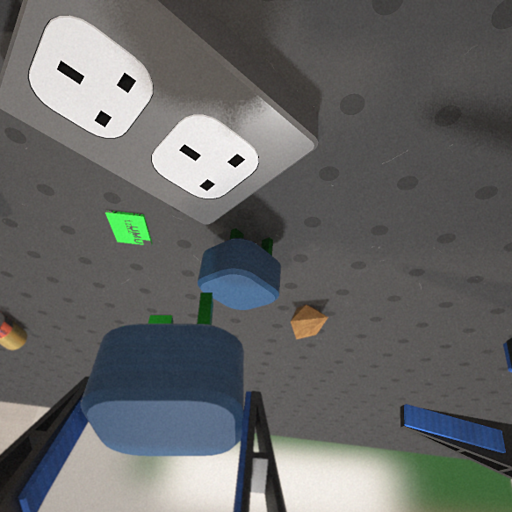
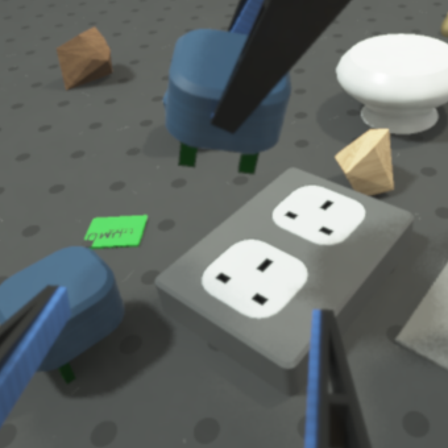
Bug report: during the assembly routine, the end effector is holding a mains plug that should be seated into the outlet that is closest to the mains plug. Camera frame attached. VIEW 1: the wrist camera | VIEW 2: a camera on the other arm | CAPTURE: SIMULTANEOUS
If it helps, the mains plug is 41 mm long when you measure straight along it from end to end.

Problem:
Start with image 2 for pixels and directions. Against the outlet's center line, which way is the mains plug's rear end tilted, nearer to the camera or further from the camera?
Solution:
nearer
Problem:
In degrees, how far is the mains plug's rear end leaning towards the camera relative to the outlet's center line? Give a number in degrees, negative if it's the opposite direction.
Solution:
+8
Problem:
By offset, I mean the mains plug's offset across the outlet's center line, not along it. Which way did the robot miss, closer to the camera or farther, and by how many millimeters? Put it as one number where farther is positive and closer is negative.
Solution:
-2.3 mm
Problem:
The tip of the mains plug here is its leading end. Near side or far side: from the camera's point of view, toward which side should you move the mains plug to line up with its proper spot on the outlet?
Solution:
Far side
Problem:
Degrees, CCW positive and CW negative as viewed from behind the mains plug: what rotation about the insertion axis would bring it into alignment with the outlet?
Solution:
-41°
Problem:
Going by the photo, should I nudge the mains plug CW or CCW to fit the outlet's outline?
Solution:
Nudge it 41° CW.
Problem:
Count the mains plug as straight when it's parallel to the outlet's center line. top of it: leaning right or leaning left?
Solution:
right
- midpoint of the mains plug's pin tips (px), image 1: [182, 317]
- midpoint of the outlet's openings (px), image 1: [204, 162]
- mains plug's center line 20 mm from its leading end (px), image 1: [175, 366]
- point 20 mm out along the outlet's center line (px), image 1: [196, 196]
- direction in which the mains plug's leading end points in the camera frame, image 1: [0.00, -0.68, 0.73]
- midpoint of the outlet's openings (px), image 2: [254, 275]
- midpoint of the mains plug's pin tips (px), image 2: [218, 151]
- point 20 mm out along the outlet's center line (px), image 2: [250, 243]
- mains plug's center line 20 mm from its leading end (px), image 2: [225, 109]
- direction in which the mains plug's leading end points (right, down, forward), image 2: [-0.21, 0.79, 0.58]
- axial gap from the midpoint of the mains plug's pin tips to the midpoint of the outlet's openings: 71.5 mm
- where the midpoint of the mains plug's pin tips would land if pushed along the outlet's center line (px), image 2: [238, 281]
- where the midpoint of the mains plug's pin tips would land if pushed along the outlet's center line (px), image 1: [212, 174]
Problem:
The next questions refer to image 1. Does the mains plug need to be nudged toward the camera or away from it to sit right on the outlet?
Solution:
Toward it
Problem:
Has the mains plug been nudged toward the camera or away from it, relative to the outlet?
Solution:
Away from it
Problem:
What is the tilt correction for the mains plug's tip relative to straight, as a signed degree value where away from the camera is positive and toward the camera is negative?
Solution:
-16°
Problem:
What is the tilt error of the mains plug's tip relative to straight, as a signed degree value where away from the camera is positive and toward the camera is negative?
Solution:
+16°
